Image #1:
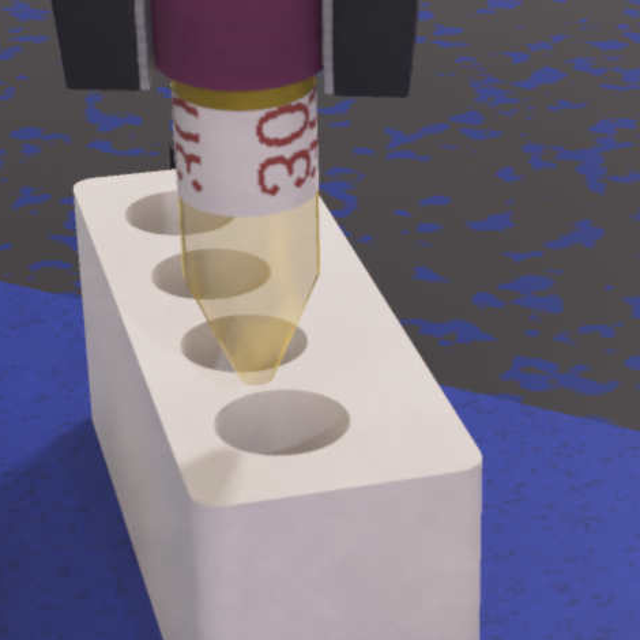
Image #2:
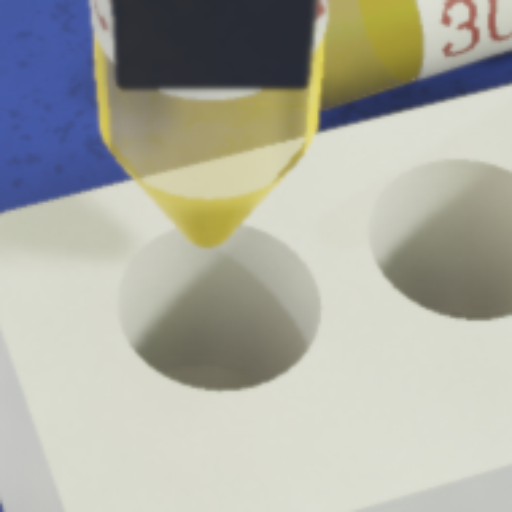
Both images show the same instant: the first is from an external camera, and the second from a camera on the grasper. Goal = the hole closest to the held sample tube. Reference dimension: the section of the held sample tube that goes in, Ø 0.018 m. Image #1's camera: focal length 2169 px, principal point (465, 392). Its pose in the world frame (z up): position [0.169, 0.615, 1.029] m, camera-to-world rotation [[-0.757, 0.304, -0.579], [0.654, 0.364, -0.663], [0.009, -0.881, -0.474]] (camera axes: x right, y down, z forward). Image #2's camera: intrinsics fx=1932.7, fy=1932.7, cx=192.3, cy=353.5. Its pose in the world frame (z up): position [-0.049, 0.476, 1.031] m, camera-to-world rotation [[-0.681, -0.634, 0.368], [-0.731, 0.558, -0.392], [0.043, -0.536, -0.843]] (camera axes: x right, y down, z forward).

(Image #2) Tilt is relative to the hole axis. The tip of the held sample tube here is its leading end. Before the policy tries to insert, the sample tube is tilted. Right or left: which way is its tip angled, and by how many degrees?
Right, 2 degrees
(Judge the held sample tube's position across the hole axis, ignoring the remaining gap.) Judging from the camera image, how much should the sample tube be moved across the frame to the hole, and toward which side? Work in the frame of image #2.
1.7 mm toward the right
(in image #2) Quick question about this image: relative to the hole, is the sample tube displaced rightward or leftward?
It's displaced leftward.
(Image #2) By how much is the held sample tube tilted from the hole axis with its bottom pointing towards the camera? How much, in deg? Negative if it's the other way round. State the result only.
0
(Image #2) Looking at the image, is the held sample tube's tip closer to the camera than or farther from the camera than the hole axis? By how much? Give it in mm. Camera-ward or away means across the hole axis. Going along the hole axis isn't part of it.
farther, 2.9 mm
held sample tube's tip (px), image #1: (256, 377)
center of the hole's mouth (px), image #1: (282, 421)
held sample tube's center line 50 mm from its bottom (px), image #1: (241, 26)
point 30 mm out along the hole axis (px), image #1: (275, 220)
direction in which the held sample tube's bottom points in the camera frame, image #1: [-0.01, 0.86, 0.51]
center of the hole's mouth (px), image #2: (219, 303)
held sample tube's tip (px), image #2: (207, 227)
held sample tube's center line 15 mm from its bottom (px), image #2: (208, 119)
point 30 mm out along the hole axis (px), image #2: (240, 90)
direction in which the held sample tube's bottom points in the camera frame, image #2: [0.00, 0.53, 0.85]
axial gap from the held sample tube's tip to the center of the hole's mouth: 7.6 mm
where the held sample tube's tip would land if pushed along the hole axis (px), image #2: (203, 275)
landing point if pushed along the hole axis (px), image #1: (258, 426)
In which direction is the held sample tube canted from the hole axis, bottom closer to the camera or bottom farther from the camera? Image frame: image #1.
farther
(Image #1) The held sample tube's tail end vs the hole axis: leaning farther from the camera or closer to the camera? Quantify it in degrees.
closer, 2 degrees
